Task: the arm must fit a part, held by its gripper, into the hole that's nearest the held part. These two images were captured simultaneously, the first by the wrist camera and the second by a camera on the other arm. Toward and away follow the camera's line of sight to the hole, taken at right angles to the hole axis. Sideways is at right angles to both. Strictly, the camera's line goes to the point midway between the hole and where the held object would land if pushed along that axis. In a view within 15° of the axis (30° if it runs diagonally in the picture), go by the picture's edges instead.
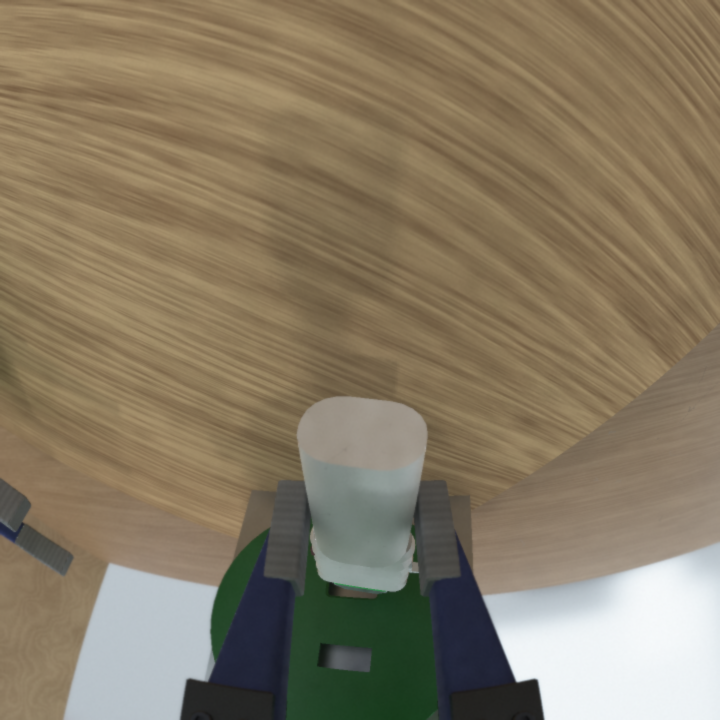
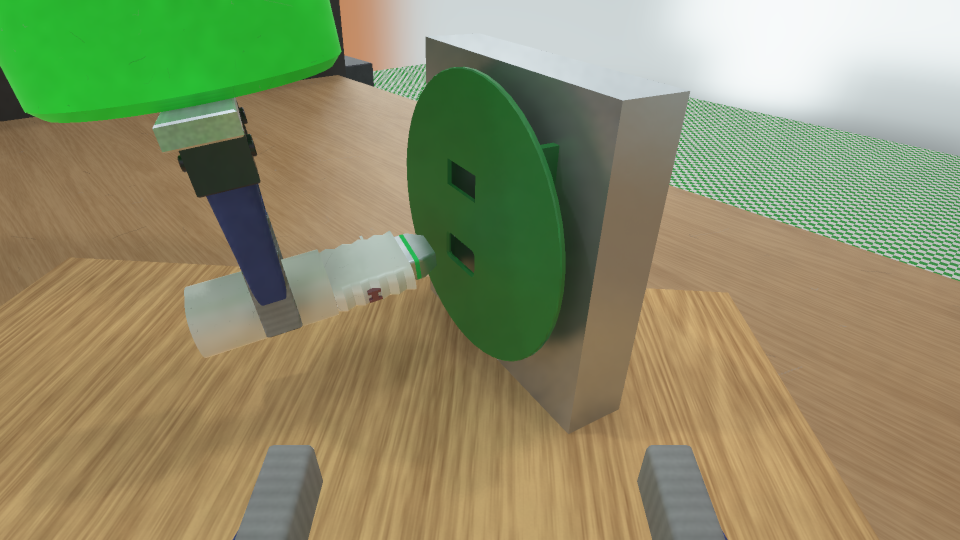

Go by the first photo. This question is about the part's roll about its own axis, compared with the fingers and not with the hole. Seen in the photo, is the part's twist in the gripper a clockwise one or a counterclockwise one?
It's a clockwise twist.
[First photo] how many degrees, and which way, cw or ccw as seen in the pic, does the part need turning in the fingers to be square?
10° ccw
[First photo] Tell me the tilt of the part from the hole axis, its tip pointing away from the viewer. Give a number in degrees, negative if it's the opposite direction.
-2
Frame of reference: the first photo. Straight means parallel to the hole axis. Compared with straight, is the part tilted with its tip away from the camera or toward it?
It's tilted with its tip toward the camera.
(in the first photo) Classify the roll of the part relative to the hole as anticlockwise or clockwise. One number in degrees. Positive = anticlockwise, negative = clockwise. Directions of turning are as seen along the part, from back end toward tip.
-4
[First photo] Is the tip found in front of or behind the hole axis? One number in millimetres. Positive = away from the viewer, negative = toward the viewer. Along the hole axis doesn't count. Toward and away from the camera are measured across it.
-4
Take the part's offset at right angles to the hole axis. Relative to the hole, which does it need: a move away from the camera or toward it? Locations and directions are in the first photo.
away
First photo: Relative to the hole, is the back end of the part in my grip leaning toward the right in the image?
Yes
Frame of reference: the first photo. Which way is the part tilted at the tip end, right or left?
Left
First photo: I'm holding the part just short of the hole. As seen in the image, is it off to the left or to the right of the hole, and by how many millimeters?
To the right, 4 mm
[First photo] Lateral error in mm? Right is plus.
4 mm
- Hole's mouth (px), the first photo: [352, 585]
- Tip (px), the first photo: [362, 583]
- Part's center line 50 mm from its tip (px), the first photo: [362, 518]
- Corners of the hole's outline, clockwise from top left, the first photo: [330, 572], [378, 575], [376, 598], [327, 594]
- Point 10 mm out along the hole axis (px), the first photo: [348, 579]
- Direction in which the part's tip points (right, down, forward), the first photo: [0.00, 0.81, 0.59]
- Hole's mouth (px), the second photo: [459, 253]
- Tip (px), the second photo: [429, 250]
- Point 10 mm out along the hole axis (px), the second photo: [437, 259]
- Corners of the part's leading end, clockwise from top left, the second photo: [422, 234], [435, 252], [437, 266], [424, 248]
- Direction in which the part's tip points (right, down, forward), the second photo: [0.91, -0.30, 0.30]
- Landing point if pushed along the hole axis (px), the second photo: [453, 244]
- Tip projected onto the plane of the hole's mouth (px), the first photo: [365, 590]
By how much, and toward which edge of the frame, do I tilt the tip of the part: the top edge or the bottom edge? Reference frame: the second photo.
2° toward the bottom edge
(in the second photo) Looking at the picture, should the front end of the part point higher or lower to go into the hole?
lower
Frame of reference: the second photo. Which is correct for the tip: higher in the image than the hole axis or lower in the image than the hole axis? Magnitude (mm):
Higher, 4 mm
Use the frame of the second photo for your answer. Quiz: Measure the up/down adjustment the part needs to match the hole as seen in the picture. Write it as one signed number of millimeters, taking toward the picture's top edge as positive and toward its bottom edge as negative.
-4 mm
